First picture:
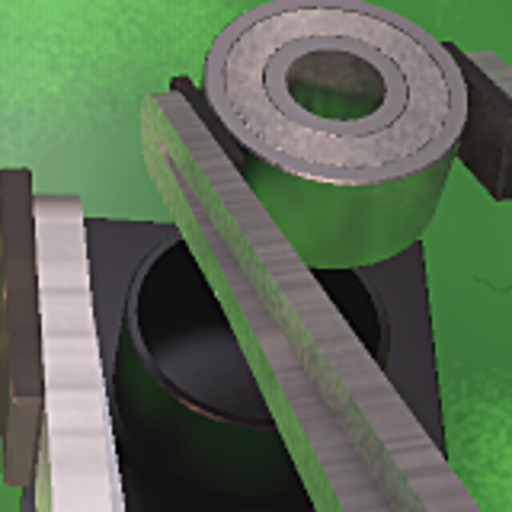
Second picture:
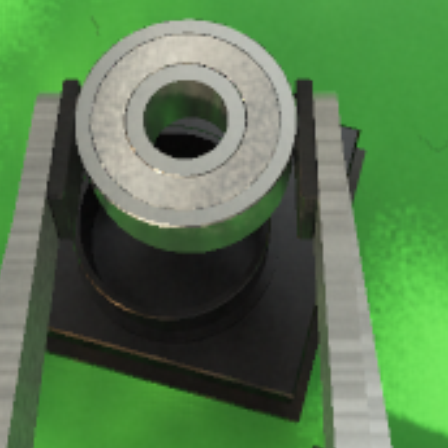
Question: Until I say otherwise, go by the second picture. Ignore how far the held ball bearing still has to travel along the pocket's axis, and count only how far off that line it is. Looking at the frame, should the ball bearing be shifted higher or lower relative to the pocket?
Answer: Lower
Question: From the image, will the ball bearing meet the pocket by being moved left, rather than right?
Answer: Yes
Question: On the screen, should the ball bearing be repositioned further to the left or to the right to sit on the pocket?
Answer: It should be repositioned further to the left.
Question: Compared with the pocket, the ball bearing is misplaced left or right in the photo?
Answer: Right
